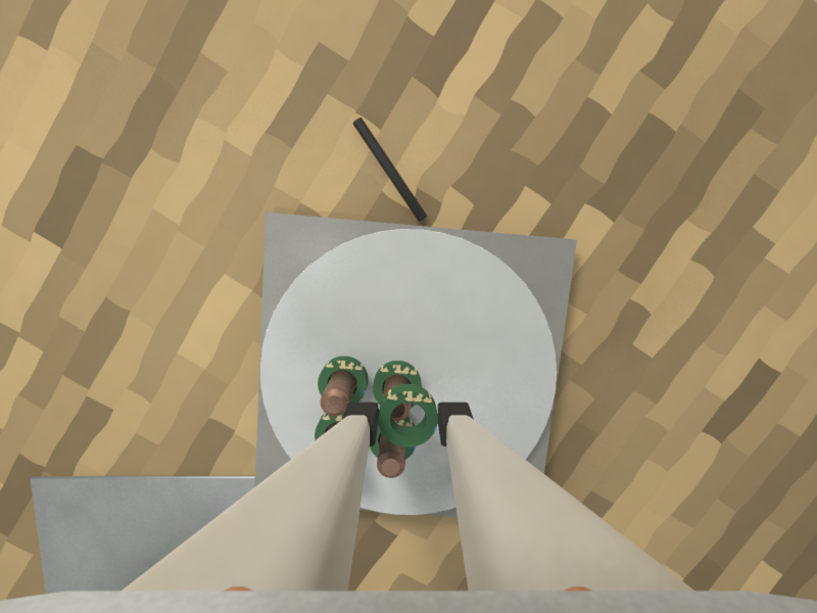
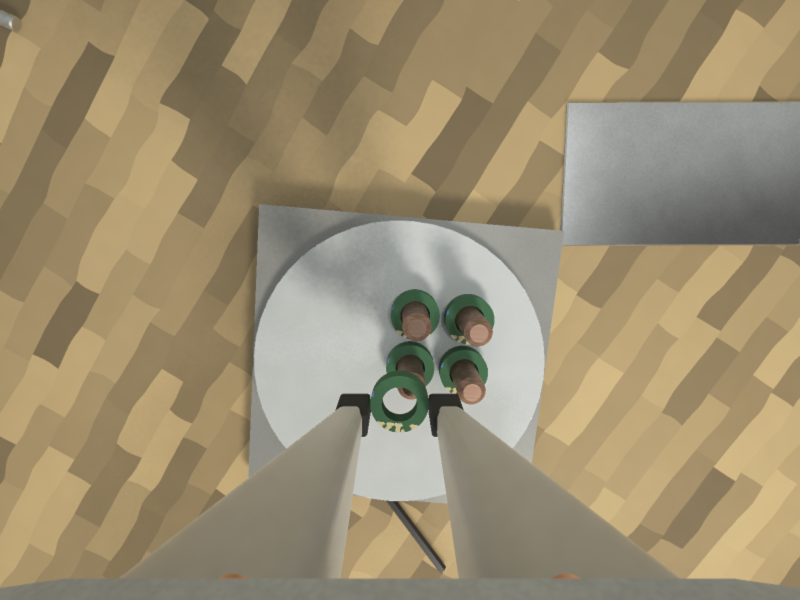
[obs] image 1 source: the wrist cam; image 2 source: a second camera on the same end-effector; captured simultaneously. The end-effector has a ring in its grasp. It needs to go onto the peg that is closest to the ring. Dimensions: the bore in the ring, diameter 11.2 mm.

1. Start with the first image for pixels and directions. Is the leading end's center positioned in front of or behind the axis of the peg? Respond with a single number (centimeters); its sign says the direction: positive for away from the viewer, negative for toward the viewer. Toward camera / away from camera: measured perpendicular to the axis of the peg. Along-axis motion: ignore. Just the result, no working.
-0.17
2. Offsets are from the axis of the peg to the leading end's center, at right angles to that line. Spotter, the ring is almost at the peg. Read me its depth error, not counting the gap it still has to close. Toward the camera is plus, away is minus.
+1.7 mm
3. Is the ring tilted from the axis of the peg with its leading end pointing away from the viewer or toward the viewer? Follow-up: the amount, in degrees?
2° toward
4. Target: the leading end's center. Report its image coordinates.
(407, 410)
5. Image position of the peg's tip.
(395, 409)
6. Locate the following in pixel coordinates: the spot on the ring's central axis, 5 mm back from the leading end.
(408, 417)
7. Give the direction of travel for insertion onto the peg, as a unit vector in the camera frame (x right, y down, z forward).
[0.00, -0.16, 0.99]
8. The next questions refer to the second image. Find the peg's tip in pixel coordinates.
(411, 387)
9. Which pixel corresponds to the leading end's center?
(399, 397)
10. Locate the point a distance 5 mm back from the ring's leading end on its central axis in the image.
(399, 402)
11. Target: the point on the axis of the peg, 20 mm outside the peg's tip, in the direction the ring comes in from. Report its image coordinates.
(413, 410)
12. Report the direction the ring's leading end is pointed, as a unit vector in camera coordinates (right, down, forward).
[0.01, -0.12, 0.99]
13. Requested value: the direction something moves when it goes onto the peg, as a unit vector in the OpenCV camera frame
[0.00, -0.16, 0.99]
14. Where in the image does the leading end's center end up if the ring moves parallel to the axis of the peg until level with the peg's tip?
(399, 392)
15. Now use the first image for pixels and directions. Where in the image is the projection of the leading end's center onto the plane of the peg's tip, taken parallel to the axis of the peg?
(407, 405)
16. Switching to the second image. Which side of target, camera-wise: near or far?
Far.
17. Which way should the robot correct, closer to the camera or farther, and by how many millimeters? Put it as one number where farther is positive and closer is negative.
-1.4 mm
